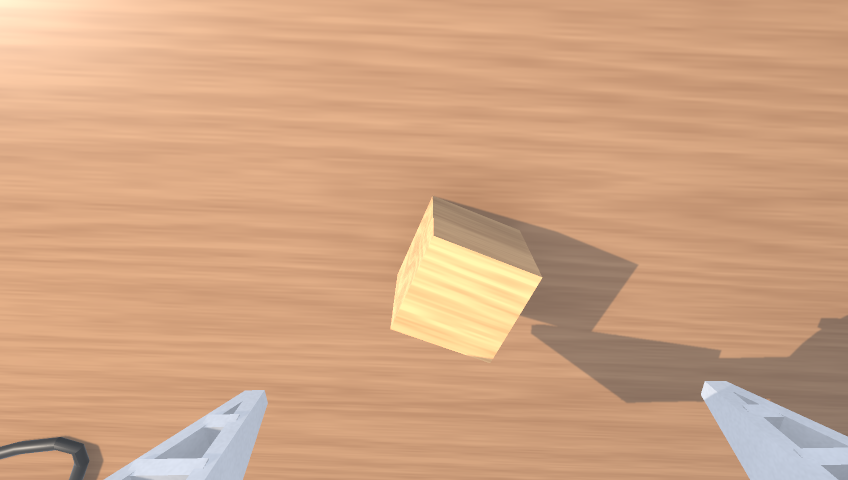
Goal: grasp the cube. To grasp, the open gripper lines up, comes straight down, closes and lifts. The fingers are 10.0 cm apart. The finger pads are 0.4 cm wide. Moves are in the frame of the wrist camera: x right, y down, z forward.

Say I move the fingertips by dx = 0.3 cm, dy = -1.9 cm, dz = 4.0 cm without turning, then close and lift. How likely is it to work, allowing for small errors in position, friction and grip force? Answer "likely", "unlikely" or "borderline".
likely
